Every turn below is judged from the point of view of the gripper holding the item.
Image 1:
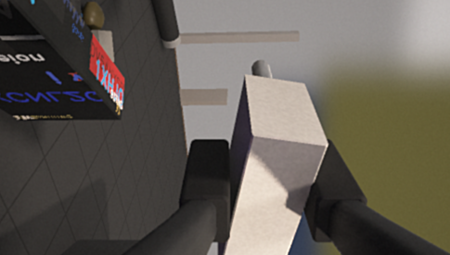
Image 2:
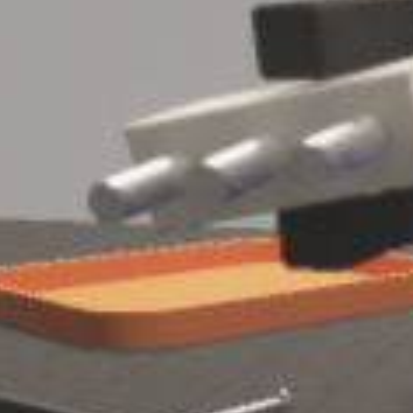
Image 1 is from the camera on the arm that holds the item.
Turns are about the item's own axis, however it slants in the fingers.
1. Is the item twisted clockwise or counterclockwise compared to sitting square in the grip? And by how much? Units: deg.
Clockwise, 9.6°
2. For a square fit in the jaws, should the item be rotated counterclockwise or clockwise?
Counterclockwise
